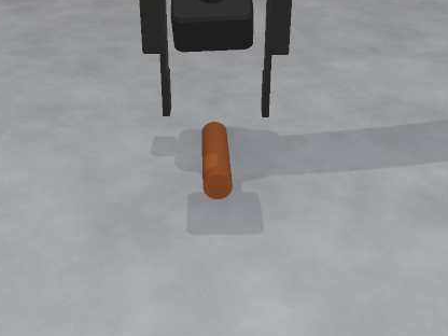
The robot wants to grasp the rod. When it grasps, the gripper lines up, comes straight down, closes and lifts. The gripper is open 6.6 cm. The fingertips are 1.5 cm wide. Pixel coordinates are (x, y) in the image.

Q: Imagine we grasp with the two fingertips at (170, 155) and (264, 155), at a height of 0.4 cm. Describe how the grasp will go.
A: It's held firmly, and lifts cleanly.
